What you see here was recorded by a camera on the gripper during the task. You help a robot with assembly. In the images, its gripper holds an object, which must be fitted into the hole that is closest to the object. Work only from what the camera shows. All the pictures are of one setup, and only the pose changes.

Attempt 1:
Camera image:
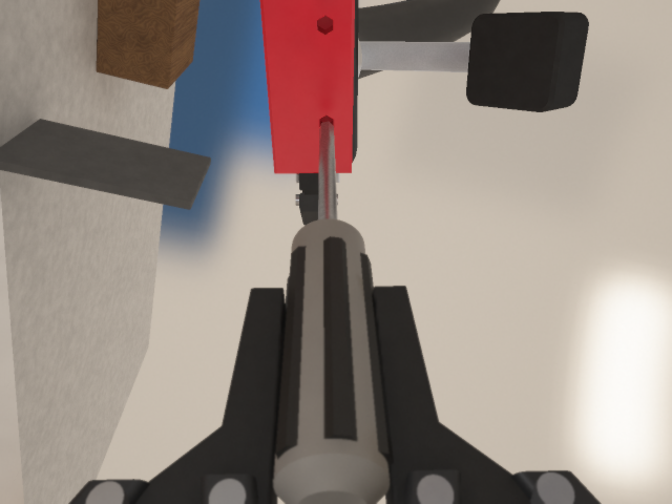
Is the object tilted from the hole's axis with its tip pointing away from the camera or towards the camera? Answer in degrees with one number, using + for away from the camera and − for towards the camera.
0

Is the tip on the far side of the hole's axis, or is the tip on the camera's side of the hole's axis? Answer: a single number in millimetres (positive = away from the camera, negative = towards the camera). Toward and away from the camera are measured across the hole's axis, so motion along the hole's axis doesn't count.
-2

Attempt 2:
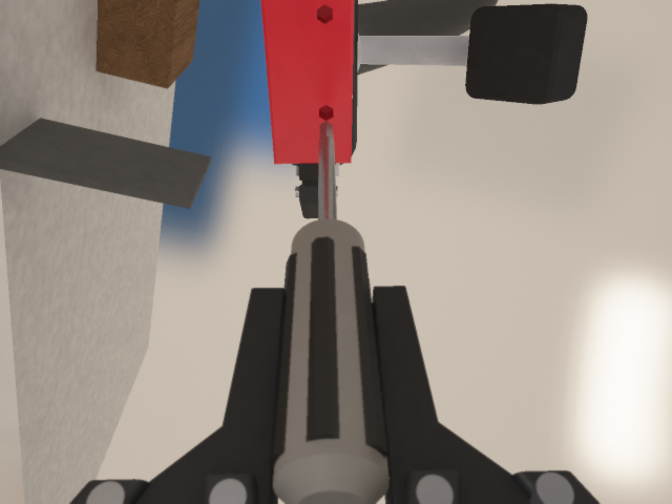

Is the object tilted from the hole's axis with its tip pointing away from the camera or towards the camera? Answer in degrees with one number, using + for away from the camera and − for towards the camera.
0

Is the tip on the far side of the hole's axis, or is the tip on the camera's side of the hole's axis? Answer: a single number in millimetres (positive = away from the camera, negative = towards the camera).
0
